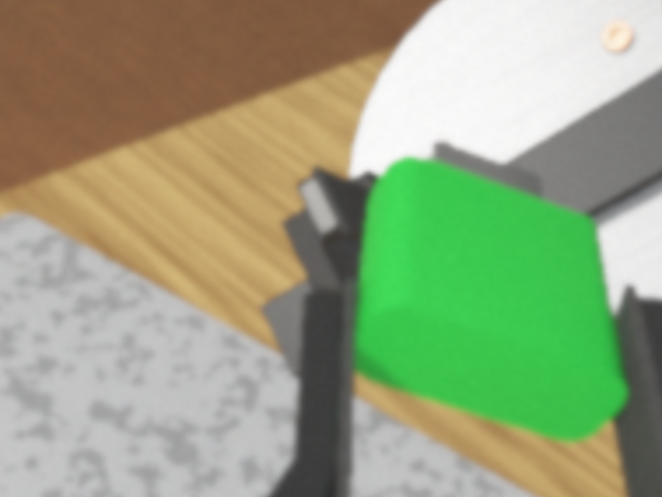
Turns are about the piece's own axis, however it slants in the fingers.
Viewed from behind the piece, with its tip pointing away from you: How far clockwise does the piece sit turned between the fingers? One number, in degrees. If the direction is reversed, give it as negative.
19
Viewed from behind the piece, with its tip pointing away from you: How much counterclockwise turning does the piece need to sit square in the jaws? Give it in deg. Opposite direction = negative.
19
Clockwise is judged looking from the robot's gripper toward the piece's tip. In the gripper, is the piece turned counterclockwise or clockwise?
Clockwise
